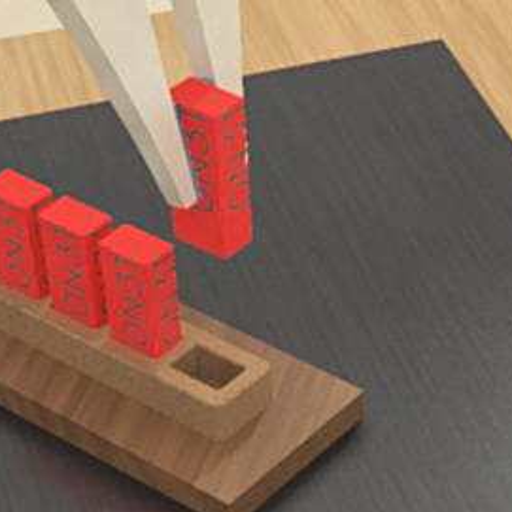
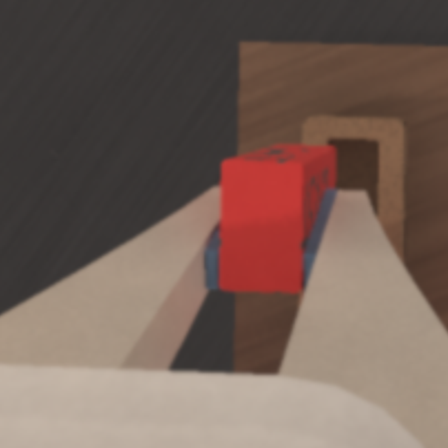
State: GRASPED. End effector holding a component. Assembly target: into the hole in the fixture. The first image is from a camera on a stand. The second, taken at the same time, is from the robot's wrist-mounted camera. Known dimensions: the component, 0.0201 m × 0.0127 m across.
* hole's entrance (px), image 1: (207, 366)
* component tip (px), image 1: (213, 238)
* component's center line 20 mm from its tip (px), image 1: (208, 179)
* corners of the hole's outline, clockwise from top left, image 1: (168, 364), (196, 343), (246, 367), (218, 389)
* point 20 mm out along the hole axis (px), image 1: (202, 313)
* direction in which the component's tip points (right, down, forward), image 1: [0.03, 0.67, 0.74]
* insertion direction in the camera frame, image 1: [0.03, 0.67, 0.74]
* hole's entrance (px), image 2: (352, 179)
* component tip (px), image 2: (304, 193)
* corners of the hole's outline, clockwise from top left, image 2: (327, 138), (379, 140), (377, 219), (326, 218)
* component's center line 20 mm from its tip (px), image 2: (289, 205)
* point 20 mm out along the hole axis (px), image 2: (345, 187)
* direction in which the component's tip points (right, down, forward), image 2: [0.04, -0.03, 1.00]
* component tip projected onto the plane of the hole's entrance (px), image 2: (328, 174)
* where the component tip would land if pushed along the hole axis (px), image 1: (222, 357)
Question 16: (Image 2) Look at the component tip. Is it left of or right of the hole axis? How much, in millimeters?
6.3 mm left
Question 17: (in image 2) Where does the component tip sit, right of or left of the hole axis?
left
